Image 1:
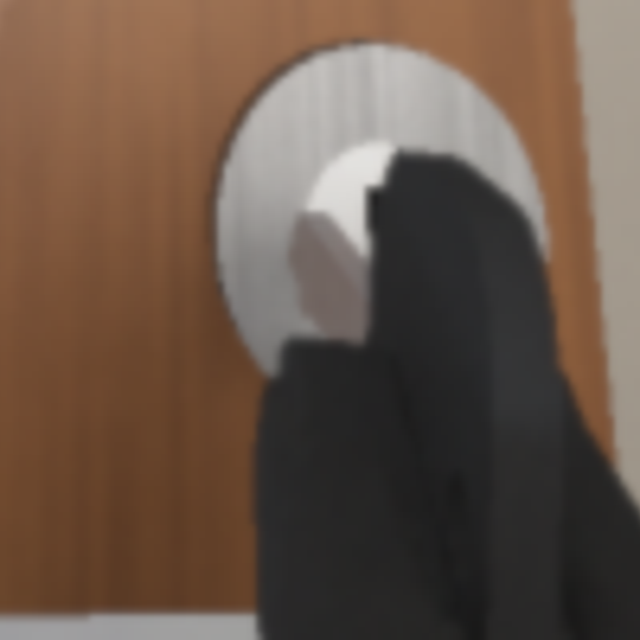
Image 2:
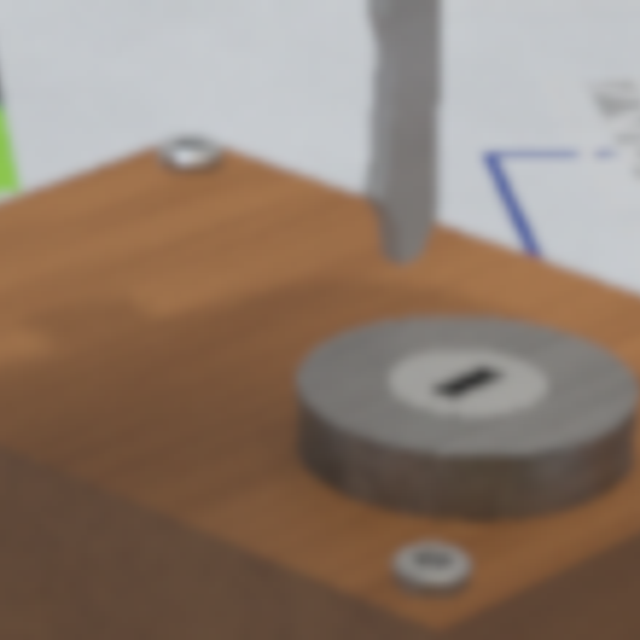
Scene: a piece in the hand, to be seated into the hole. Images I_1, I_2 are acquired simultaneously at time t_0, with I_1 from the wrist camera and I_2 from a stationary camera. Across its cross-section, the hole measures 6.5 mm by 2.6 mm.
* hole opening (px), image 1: (382, 234)
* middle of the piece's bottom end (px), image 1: (304, 249)
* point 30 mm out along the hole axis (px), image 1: (484, 321)
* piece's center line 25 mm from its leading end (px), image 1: (379, 360)
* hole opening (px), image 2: (468, 383)
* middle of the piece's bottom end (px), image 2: (400, 257)
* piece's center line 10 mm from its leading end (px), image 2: (400, 130)
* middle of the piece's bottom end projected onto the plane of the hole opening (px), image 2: (396, 354)
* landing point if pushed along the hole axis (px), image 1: (287, 230)
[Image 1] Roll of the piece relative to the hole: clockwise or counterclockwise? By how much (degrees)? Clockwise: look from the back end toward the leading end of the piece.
clockwise, 6.0°
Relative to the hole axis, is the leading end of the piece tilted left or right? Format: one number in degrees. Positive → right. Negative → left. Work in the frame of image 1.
-0.5
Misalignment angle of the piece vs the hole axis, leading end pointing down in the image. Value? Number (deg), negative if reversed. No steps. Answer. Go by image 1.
-3.9
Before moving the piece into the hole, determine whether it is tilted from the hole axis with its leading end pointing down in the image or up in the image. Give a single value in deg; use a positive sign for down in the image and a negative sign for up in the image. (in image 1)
-3.9
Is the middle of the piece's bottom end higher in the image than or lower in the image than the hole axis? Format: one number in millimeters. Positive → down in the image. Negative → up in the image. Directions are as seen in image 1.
0
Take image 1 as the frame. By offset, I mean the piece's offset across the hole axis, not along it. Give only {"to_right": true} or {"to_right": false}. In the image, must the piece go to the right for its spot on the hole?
{"to_right": true}
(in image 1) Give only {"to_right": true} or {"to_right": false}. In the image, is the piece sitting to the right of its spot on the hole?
{"to_right": false}
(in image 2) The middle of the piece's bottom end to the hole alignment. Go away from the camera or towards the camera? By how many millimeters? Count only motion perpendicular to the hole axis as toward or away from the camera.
towards, 5 mm
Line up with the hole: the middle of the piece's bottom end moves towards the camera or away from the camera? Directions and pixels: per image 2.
towards
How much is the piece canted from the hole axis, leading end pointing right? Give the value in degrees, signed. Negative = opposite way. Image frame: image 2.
2.1
